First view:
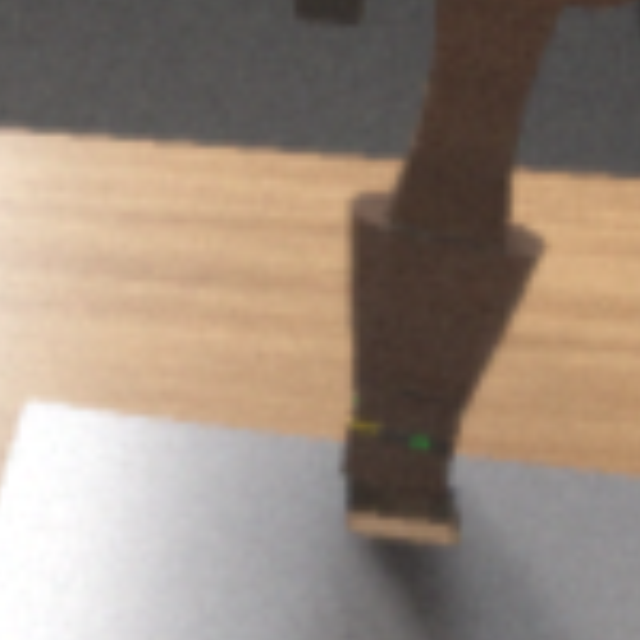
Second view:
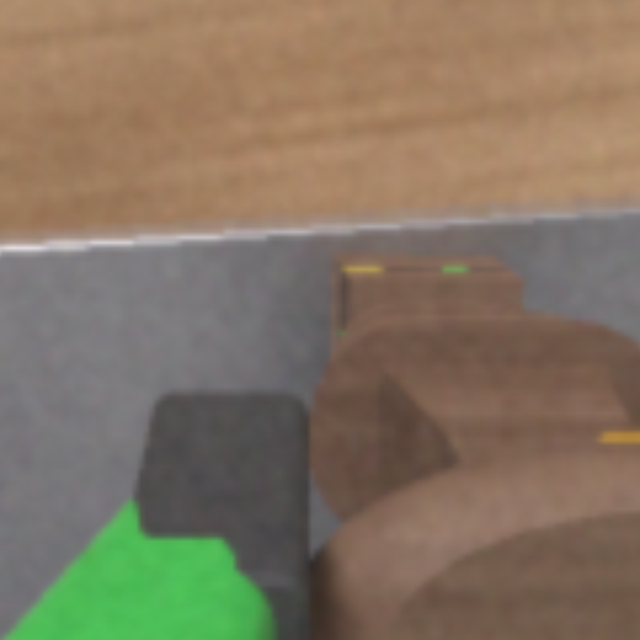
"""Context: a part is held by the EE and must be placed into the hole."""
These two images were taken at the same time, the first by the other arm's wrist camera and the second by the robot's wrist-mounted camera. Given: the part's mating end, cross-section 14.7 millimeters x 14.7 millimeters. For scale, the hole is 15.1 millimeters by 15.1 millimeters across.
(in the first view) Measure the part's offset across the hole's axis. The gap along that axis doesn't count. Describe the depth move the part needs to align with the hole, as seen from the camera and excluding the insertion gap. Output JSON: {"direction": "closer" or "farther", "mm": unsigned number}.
{"direction": "closer", "mm": 7.4}
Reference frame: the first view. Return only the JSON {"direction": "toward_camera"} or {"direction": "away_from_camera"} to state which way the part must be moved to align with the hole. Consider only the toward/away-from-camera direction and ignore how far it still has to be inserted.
{"direction": "toward_camera"}
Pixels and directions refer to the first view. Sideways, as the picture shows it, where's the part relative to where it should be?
Too far left
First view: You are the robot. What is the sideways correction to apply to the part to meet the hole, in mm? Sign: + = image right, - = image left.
+2.1 mm
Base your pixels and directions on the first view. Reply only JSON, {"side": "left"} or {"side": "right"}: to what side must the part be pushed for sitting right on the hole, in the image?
{"side": "right"}
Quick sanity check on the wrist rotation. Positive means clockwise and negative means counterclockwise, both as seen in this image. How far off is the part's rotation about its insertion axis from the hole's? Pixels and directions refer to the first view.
5°
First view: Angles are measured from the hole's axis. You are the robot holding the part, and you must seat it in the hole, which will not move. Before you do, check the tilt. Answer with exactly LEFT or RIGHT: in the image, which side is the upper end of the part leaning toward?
RIGHT
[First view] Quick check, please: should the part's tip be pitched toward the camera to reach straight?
No
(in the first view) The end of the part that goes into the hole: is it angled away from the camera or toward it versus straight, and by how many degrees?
Toward the camera, 4°
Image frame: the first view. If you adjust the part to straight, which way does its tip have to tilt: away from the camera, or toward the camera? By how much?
Away from the camera, 4 degrees
